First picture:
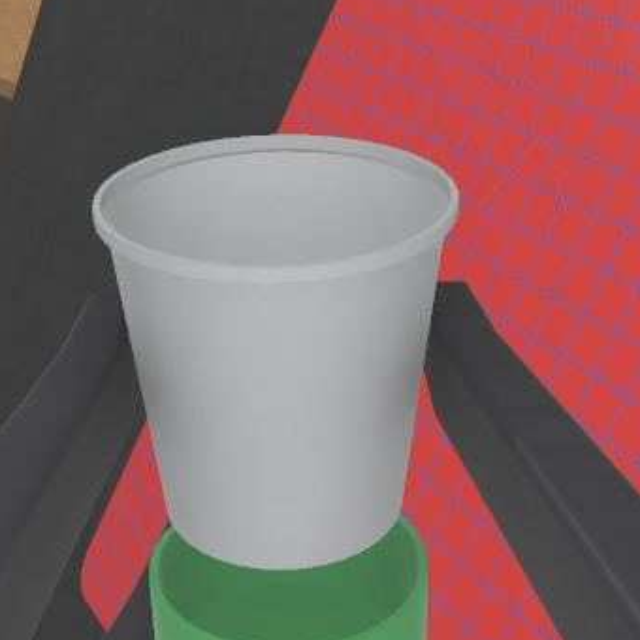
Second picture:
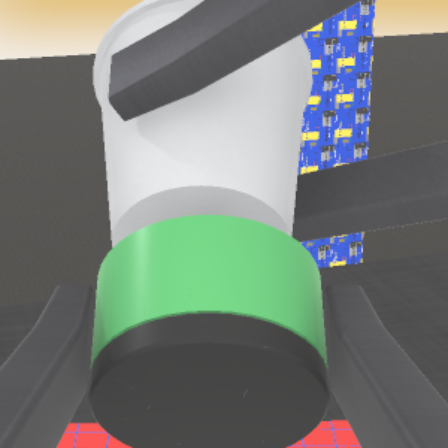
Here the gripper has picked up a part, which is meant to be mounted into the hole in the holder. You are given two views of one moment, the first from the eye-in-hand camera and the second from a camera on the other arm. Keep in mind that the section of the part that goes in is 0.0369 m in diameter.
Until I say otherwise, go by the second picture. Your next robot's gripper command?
It's lined up and straight, so guide it straight in.
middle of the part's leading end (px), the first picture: [284, 497]
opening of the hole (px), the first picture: [288, 560]
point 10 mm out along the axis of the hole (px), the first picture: [286, 508]
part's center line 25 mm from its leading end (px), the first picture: [280, 357]
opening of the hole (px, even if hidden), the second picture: [209, 287]
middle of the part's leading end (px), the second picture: [201, 246]
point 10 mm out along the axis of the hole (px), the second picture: [209, 248]
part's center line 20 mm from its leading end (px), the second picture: [202, 175]
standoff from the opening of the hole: 11 mm
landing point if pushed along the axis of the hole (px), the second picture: [201, 288]
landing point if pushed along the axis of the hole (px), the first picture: [286, 554]

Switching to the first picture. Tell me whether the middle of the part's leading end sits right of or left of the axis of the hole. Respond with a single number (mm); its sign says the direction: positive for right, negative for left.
0

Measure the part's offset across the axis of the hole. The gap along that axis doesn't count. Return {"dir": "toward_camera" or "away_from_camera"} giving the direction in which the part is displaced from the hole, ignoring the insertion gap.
{"dir": "away_from_camera"}

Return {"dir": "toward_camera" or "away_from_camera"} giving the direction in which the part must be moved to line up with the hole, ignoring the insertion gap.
{"dir": "toward_camera"}
